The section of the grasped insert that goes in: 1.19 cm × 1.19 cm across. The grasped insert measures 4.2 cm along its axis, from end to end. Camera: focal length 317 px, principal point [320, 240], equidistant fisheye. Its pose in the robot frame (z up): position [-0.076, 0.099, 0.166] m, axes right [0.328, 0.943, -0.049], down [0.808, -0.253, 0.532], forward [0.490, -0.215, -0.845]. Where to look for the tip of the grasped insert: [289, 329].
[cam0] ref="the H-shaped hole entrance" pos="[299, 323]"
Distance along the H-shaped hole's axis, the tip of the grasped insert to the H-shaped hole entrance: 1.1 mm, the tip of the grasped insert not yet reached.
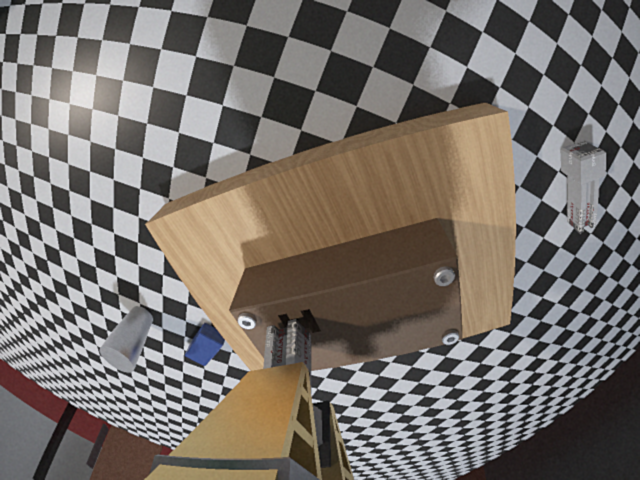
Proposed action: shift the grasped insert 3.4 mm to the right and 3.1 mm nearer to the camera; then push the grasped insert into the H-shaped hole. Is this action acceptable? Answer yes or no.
No. Tilt the grasped insert's back end 5 degrees to the left and 8 degrees nearer to the camera, pivoting on its leading end. Twist it 6 degrees clockwise, as seen from its back end. Then make that move, and slide it straight in.
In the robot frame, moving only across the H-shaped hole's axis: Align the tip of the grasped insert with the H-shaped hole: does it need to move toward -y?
No
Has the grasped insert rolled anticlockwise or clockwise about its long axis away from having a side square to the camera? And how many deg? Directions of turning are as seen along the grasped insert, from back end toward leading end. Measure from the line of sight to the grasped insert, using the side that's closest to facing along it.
Anticlockwise, 31 degrees
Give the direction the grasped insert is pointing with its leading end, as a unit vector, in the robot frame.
[-0.17, -0.01, -0.99]
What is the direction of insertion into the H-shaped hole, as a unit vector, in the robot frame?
[0.00, 0.00, -1.00]
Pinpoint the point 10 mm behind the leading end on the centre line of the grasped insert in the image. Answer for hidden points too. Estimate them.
[288, 353]
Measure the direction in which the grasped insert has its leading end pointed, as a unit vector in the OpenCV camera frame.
[-0.02, -0.66, 0.75]
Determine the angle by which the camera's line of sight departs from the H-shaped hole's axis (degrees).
48 degrees
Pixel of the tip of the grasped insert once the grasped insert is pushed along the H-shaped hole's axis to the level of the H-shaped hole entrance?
[289, 327]
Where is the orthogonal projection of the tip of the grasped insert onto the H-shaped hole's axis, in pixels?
[299, 325]
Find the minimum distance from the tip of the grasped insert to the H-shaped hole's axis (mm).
4.6 mm
